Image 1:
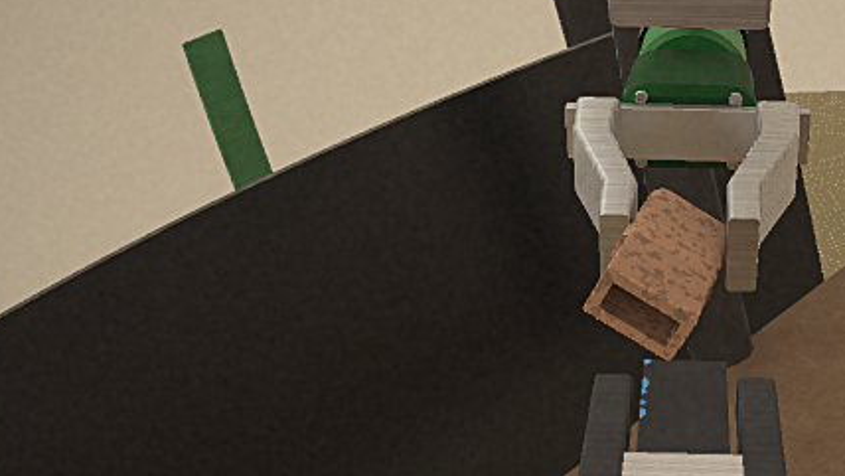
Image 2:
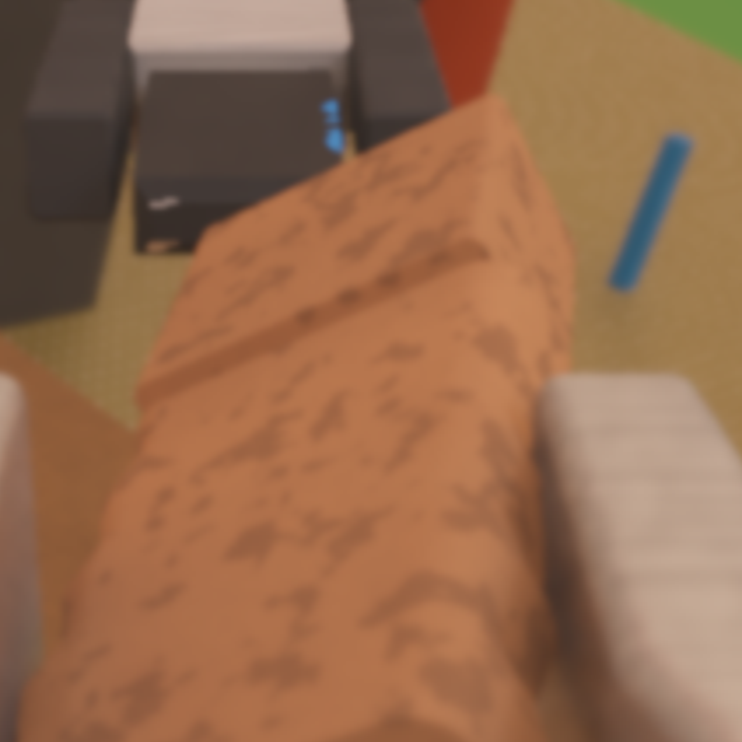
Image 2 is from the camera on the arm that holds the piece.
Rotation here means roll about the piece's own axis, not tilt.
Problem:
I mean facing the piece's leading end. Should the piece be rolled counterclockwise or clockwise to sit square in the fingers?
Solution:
counterclockwise
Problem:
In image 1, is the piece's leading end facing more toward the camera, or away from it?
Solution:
toward
